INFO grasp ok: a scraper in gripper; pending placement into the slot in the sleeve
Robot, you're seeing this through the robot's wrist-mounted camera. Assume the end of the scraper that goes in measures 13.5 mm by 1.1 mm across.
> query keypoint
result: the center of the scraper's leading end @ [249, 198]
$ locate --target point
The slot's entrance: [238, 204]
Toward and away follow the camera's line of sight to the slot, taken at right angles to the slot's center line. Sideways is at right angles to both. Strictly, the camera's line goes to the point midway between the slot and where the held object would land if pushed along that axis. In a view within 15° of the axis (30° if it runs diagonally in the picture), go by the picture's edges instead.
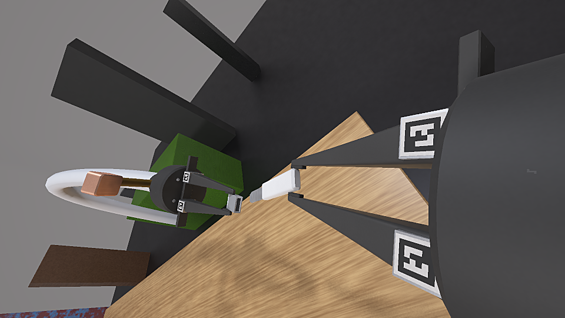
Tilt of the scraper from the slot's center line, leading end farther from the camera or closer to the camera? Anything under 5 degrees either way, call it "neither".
farther
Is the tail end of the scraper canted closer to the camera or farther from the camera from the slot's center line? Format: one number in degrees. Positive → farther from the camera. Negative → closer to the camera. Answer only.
-9.4
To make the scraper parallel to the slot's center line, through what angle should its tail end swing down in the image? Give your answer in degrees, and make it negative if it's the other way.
12.8
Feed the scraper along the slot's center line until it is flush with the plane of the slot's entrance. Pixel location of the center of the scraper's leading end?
[246, 197]
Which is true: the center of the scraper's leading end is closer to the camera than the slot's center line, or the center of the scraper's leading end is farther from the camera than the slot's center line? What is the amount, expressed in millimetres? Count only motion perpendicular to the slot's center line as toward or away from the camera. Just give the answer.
6 mm farther
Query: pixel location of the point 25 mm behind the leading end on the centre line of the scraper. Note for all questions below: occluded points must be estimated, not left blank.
[256, 195]
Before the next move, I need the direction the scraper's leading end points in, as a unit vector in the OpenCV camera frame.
[-0.45, 0.29, 0.84]
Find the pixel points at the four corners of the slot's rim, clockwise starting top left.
[237, 198], [241, 198], [239, 211], [235, 211]
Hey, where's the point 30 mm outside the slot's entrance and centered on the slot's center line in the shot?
[246, 209]
